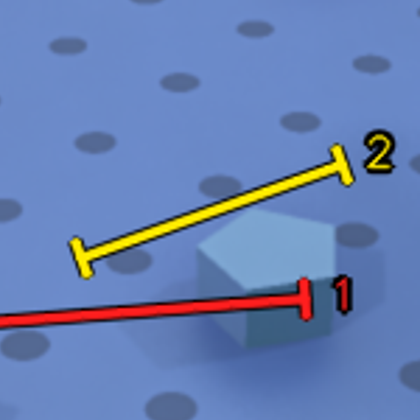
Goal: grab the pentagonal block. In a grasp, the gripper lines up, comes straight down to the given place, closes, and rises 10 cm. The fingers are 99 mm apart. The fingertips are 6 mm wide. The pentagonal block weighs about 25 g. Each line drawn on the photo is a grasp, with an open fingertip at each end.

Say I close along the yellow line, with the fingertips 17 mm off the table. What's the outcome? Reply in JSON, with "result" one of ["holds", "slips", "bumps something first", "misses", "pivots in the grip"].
{"result": "misses"}
